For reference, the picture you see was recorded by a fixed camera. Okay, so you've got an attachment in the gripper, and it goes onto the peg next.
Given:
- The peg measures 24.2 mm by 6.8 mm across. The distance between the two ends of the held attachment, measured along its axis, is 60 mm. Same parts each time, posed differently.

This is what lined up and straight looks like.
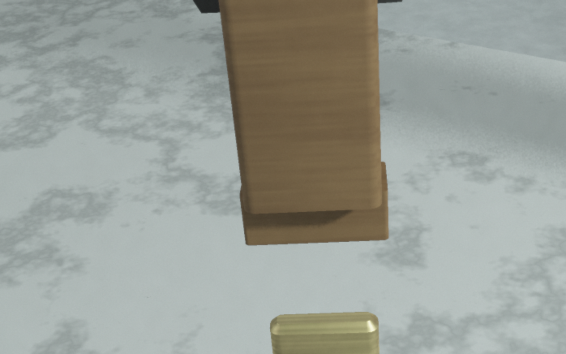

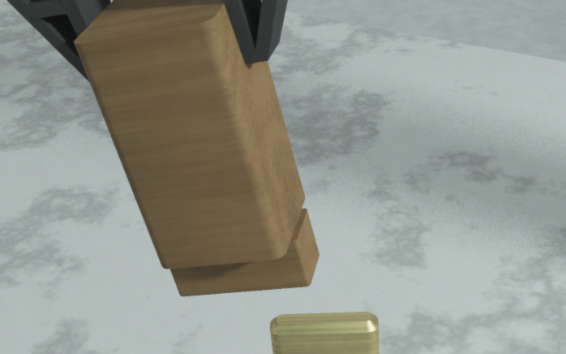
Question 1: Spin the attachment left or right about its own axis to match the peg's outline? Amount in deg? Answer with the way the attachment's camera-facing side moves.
right, 9 degrees
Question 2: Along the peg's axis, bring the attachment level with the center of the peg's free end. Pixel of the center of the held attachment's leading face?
(256, 327)

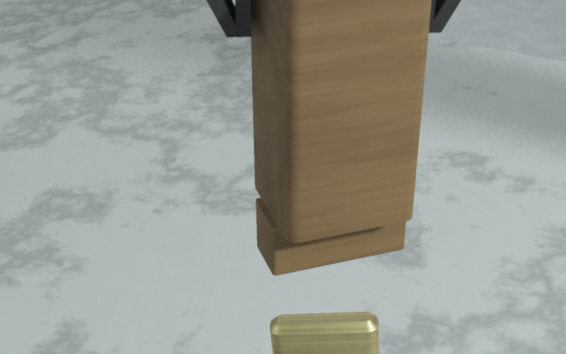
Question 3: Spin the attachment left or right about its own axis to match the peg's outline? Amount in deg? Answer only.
left, 21 degrees
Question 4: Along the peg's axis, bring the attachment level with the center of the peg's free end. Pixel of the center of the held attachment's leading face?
(334, 317)

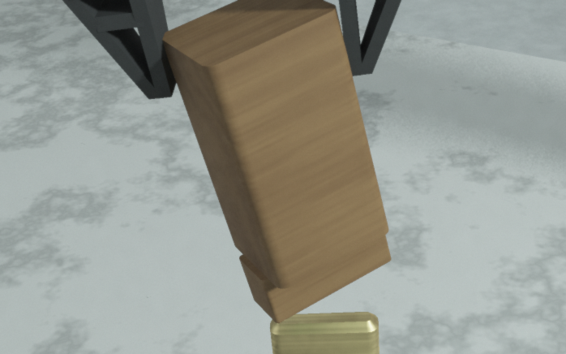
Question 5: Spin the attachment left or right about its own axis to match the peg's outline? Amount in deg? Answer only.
left, 31 degrees
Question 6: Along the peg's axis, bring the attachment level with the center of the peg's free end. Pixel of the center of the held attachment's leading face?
(325, 317)

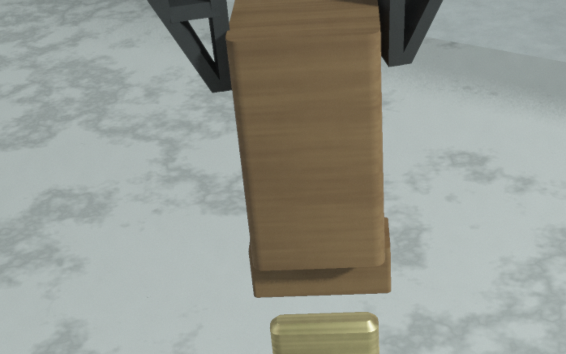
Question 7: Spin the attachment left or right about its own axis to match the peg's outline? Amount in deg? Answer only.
0 degrees
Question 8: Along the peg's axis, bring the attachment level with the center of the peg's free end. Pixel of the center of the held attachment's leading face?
(325, 316)

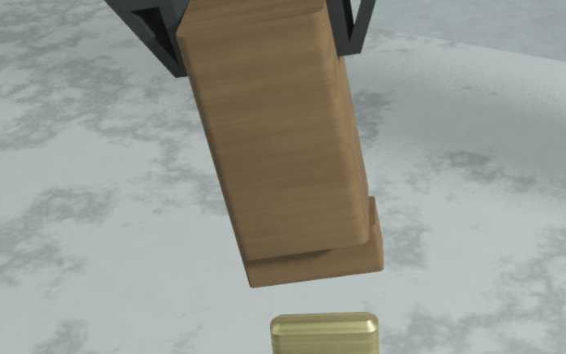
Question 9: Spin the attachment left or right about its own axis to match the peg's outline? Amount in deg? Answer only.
right, 1 degree
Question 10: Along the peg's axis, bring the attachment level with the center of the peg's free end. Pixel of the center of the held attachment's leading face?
(320, 308)
